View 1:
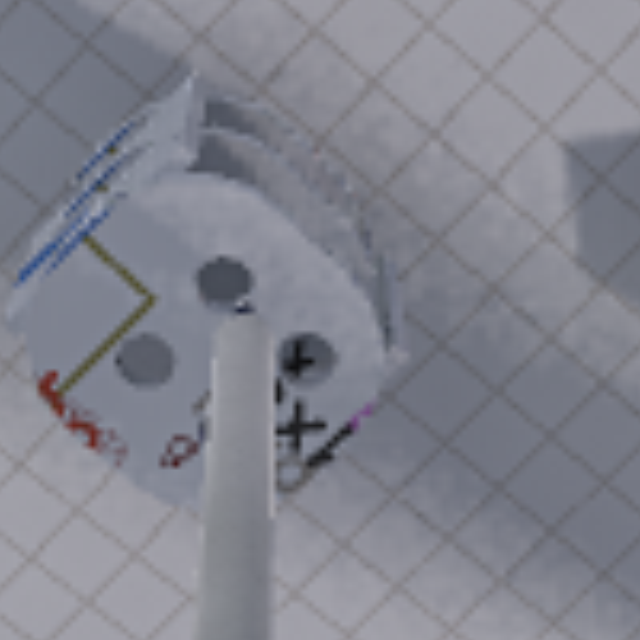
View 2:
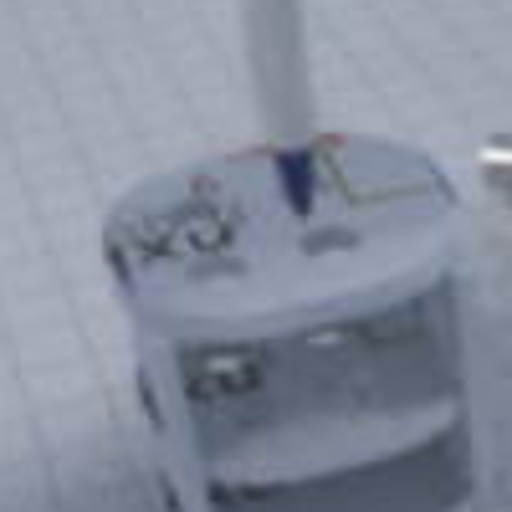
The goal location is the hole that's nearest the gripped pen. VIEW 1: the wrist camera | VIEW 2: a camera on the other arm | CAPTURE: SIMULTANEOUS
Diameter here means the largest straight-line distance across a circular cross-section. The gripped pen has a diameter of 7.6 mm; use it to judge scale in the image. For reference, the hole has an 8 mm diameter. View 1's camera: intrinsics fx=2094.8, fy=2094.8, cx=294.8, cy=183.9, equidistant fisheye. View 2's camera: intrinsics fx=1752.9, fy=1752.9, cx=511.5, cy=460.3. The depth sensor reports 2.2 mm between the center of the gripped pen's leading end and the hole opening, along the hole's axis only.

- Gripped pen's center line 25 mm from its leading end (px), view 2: (278, 60)
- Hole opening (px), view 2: (330, 242)
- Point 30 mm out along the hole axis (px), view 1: (216, 370)
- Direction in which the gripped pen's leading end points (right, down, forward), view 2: [0.07, 0.77, 0.63]
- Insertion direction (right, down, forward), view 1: [0.00, -0.29, 0.96]
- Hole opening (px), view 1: (224, 285)
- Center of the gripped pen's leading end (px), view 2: (307, 237)
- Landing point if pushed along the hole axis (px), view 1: (246, 295)
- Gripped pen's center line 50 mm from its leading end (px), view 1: (239, 457)
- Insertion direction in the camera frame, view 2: [0.06, 0.78, 0.63]
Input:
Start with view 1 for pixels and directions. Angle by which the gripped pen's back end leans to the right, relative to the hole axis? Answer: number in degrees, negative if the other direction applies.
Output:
0
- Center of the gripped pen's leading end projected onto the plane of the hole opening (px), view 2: (309, 251)
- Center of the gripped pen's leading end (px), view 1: (245, 300)
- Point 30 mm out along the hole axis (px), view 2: (298, 29)
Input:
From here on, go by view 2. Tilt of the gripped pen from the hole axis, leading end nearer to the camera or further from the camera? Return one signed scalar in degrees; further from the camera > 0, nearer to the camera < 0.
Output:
0
